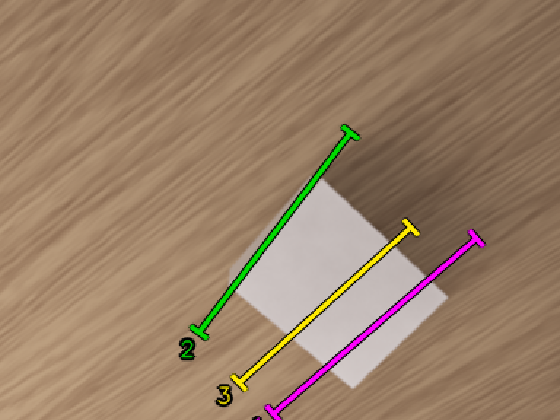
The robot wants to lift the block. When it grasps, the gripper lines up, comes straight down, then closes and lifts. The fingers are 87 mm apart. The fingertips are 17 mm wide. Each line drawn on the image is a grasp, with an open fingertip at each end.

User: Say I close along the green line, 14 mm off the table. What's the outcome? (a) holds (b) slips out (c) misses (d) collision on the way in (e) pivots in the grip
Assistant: a
